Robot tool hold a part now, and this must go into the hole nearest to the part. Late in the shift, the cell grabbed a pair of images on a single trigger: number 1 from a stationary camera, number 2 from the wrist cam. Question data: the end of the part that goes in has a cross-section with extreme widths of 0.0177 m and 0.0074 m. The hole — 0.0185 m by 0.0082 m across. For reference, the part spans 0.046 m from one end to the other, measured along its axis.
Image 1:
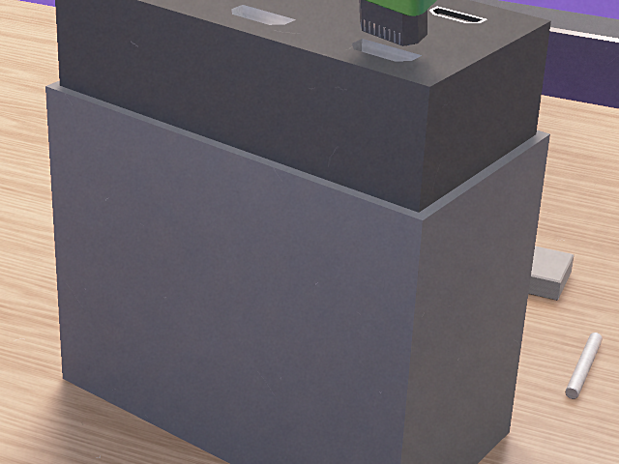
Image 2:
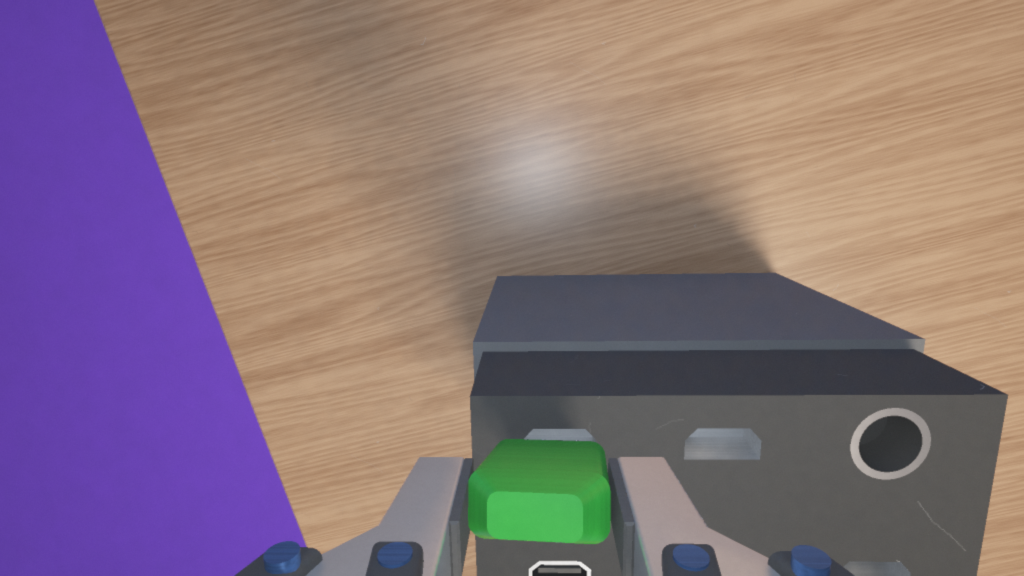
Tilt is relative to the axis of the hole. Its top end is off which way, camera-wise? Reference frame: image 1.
Toward the camera.
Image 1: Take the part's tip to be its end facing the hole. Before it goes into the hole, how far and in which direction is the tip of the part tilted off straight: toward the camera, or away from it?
17.2° away from the camera
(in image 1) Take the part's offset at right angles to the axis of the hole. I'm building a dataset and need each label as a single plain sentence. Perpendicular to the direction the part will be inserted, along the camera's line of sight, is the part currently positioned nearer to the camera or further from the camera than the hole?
It is positioned nearer to the camera.
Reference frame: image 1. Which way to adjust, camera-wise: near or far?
Far.
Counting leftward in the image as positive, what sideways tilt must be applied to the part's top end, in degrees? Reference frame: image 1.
-4.6°
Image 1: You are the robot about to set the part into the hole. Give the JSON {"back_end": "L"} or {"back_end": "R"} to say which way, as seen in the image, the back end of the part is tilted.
{"back_end": "L"}
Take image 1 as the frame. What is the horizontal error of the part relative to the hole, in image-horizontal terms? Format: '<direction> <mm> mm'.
right 1 mm
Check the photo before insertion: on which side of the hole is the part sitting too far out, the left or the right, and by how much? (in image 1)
The right, 1 mm
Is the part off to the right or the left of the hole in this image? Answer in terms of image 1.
The right
